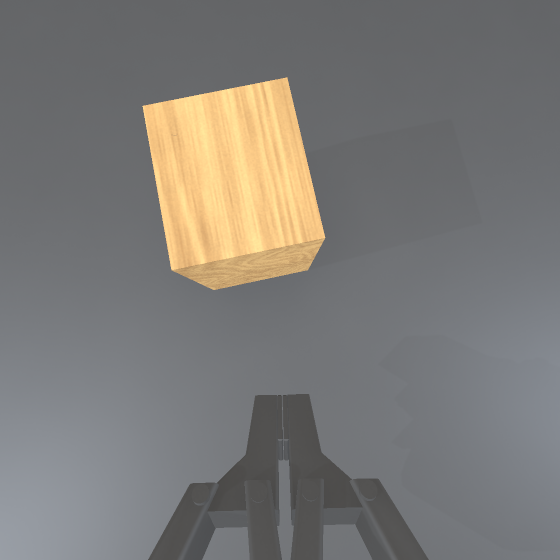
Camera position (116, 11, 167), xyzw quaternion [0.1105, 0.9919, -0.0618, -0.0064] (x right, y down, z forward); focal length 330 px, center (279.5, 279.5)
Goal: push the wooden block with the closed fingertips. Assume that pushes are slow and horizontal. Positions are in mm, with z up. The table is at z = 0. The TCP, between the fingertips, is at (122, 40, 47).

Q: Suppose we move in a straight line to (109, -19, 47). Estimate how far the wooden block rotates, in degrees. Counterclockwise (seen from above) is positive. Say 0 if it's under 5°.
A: 7

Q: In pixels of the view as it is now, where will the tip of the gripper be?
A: (283, 237)

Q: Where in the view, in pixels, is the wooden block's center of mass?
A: (242, 205)

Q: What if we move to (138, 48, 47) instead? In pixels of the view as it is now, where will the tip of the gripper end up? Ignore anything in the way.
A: (243, 442)

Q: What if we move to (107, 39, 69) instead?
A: (332, 410)

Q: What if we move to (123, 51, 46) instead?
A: (287, 440)

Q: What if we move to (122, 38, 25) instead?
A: (281, 387)

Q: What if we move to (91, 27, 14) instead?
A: (343, 344)

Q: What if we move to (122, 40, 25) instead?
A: (282, 392)
